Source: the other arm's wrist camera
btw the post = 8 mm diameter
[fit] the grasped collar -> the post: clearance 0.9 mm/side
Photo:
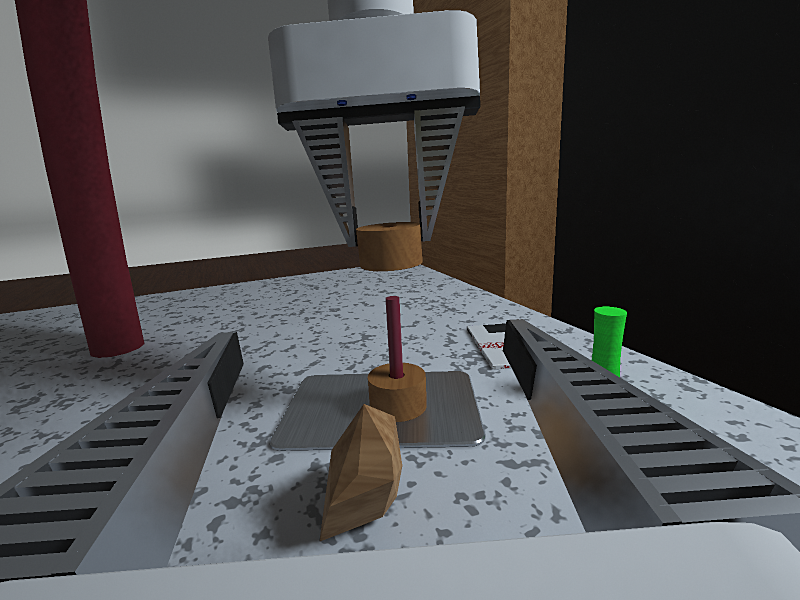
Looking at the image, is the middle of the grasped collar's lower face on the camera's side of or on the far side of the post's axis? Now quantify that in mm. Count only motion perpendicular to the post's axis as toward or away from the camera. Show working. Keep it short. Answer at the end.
Bottom at (391, 264), post at (392, 297)
Gap along the axis ≈ 19.3 mm
Pushed straight on, it lands at (393, 297)
Its miss has a component of 0.1 px away from the camera
Scale that way ≈ 0.5 px/mm
Offset = 0.1 / 0.5 = 0.2 mm
Final answer: far side, 0.2 mm

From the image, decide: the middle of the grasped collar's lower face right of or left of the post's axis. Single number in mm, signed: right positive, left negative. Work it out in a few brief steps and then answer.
Bottom at (391, 264), post at (392, 297)
Gap along the axis ≈ 19.3 mm
Pushed straight on, it lands at (393, 297)
Its miss has a component of 0.8 px right
Scale that way ≈ 1.77 px/mm
Offset = 0.8 / 1.77 = 0.5 mm
Final answer: 0.5

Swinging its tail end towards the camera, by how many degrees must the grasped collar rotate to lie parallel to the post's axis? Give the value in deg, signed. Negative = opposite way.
0

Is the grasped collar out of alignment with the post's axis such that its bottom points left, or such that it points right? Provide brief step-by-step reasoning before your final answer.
Bottom at (391, 264)
20 mm back along its center line: (388, 227)
If it were straight, that would be at (389, 227)
The difference has a component of 1.2 px left
At about 1.86 px/mm, that's 1.2 / 1.86 = 0.6 mm
Its tail end leans asin(0.6 / 20) = 2° that way, so its bottom points right
Final answer: right

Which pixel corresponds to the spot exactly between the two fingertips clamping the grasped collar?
(389, 243)

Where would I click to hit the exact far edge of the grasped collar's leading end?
(391, 258)

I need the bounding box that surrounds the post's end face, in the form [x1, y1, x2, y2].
[385, 295, 399, 299]

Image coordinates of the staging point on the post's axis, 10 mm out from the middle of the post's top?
(391, 280)

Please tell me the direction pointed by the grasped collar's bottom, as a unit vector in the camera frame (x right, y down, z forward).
[0.08, 0.96, 0.27]
